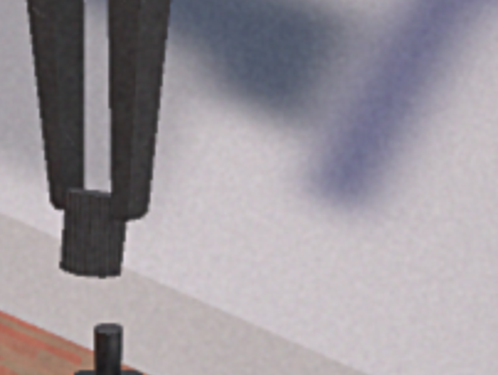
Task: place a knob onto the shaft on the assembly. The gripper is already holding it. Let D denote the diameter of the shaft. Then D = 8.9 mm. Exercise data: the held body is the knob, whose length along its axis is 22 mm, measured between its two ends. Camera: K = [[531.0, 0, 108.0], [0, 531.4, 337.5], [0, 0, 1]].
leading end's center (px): (90, 270)
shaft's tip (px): (108, 328)
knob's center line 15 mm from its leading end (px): (95, 219)
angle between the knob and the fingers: 7 degrees
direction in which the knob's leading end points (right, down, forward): [-0.11, 0.94, 0.34]
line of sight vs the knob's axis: 77 degrees
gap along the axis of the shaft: 0.0170 m
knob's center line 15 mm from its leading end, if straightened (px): (89, 219)
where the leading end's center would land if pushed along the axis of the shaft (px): (91, 323)
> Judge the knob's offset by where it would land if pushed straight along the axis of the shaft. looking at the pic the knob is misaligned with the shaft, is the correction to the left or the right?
to the right
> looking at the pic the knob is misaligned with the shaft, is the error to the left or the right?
to the left
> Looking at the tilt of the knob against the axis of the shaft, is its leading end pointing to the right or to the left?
left
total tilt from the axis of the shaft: 7 degrees
